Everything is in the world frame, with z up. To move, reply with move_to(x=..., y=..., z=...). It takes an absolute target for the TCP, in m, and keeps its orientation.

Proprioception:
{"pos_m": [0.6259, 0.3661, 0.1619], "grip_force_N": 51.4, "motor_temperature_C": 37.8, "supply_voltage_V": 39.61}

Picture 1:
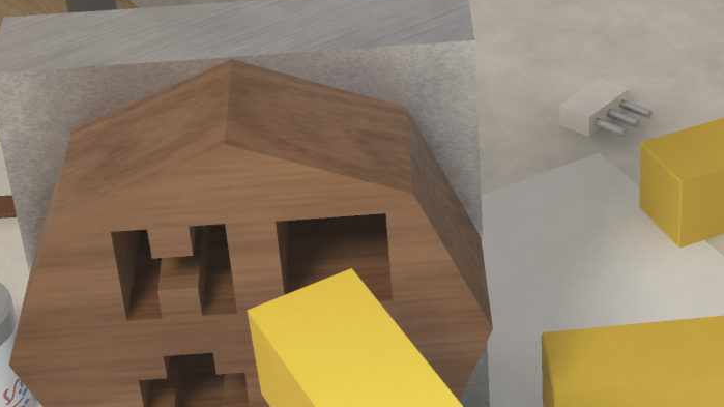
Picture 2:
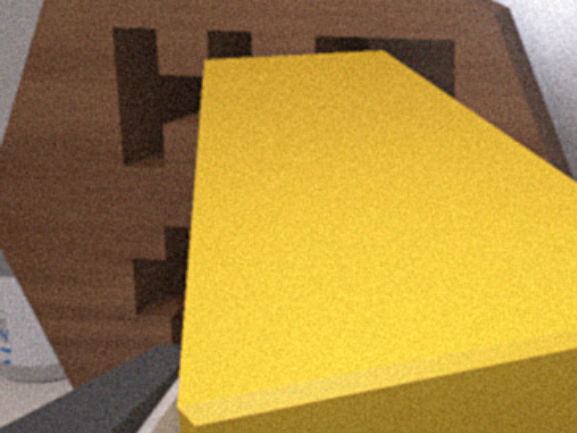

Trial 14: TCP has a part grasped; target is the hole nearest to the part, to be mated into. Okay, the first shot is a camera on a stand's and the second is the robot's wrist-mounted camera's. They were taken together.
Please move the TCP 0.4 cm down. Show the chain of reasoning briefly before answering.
Now at [0.6259, 0.3661, 0.1619]
Move by [0.0000, 0.0000, -0.0040]
x: 0.6259 + 0.0000 = 0.6259
y: 0.3661 + 0.0000 = 0.3661
z: 0.1619 - 0.0040 = 0.1579
So: move_to(x=0.6259, y=0.3661, z=0.1579)

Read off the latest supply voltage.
39.61 V
